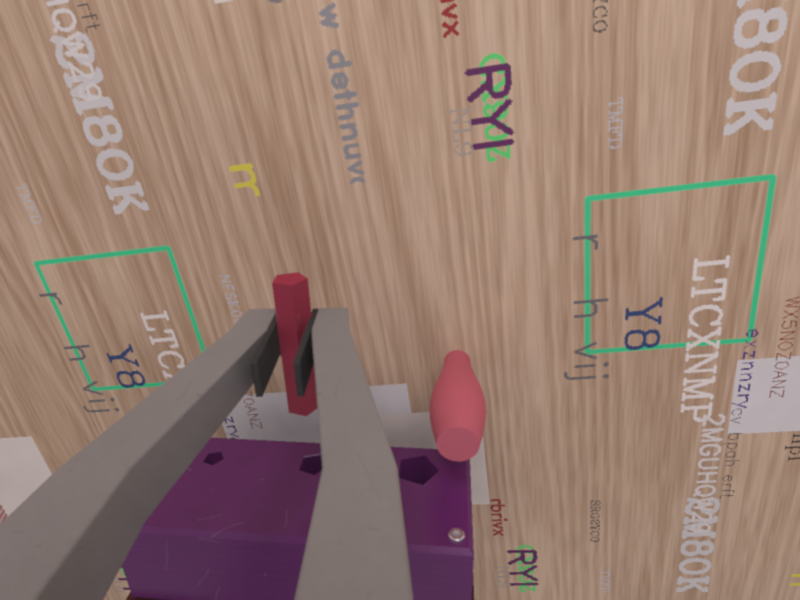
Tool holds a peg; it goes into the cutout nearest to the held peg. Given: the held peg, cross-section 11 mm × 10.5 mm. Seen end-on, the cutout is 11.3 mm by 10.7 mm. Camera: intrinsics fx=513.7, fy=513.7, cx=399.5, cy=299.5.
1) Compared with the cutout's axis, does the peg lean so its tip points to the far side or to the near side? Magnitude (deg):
0 degrees

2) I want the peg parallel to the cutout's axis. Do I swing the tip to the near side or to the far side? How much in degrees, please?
0 degrees

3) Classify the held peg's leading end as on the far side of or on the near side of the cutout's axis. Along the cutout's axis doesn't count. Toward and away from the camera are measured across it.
near side

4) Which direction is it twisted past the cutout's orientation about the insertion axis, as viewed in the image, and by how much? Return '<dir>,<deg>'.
counterclockwise,5

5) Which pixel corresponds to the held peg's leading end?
x=304, y=406

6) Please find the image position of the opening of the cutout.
x=313, y=463

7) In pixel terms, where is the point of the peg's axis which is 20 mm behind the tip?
x=298, y=357

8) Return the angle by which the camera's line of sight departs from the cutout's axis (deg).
49

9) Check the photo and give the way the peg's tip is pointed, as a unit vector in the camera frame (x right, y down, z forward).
[0.02, 0.91, 0.41]

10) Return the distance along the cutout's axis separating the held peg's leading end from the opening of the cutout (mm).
30.6

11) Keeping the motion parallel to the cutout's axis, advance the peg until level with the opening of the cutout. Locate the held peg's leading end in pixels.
x=311, y=473

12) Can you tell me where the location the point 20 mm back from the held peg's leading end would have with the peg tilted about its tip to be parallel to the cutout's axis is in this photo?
x=298, y=357

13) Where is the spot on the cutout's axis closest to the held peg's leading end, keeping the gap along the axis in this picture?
x=306, y=397
